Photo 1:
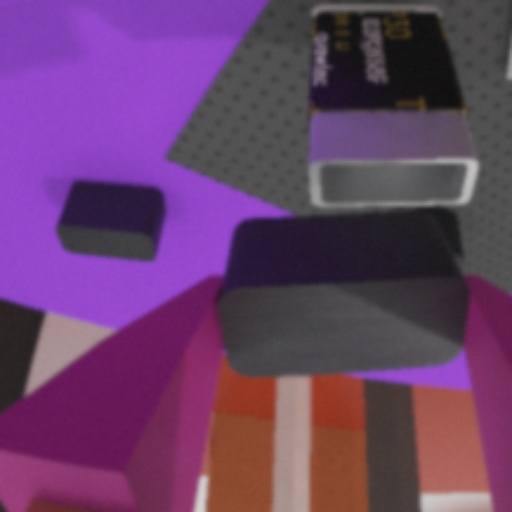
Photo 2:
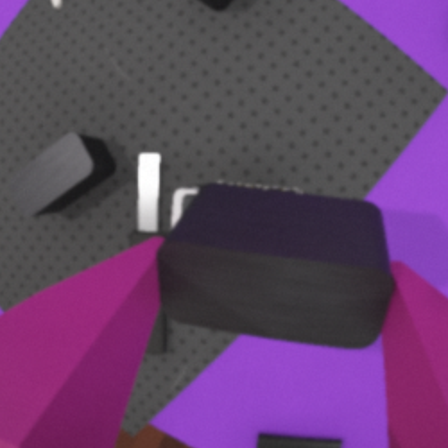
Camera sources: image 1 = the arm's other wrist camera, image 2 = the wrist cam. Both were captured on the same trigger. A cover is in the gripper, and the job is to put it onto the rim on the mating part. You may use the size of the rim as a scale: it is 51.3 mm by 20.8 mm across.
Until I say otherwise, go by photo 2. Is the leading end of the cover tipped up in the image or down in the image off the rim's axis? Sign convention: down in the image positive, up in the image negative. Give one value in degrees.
-24

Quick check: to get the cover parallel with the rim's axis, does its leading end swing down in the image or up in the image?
down

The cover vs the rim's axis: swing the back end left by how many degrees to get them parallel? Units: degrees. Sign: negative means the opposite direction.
-6

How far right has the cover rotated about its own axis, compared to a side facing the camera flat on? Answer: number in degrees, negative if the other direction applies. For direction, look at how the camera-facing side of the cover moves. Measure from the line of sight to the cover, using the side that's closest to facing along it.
-6

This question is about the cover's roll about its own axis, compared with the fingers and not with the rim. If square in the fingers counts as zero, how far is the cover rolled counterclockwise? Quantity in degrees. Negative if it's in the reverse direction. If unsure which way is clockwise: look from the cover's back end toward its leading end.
1

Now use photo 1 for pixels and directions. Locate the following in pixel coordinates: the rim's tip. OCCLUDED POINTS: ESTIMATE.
(393, 183)

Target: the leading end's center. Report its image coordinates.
(336, 256)

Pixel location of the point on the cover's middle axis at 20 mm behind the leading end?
(342, 297)

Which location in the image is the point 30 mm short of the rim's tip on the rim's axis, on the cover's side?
(401, 265)

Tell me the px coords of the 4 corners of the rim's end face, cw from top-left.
(308, 161), (480, 159), (468, 203), (311, 206)

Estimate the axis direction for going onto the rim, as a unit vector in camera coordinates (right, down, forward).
[-0.02, -0.73, 0.69]

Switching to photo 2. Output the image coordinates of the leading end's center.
(286, 230)

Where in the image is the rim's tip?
(238, 223)

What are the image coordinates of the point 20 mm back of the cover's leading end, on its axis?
(277, 268)

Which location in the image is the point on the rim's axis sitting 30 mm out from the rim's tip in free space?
(226, 234)

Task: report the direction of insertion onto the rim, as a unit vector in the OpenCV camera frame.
[0.12, 0.03, 0.99]

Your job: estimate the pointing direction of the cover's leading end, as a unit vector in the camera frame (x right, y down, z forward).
[0.21, -0.38, 0.90]

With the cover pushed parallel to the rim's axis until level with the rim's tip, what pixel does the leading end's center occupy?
(287, 221)

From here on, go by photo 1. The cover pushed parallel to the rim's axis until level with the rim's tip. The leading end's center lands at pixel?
(336, 189)
